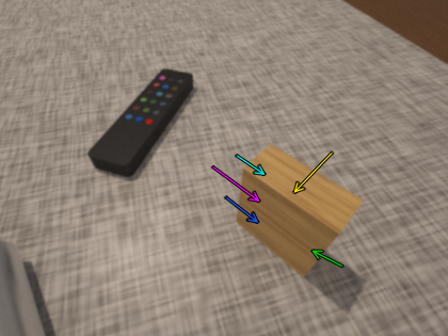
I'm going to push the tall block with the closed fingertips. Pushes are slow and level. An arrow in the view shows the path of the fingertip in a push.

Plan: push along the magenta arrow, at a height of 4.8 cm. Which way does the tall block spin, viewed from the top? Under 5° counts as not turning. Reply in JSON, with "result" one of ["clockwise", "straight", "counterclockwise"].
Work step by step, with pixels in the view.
The push goes from (213, 167) to (258, 200).
In the view, it goes mostly right.
The center of mass is at (287, 213). Projected to the push's height, it's at (292, 203).
The push's line passes below the center of mass.
Pushing right, below the center of mass, turns it counterclockwise.
Answer: {"result": "counterclockwise"}
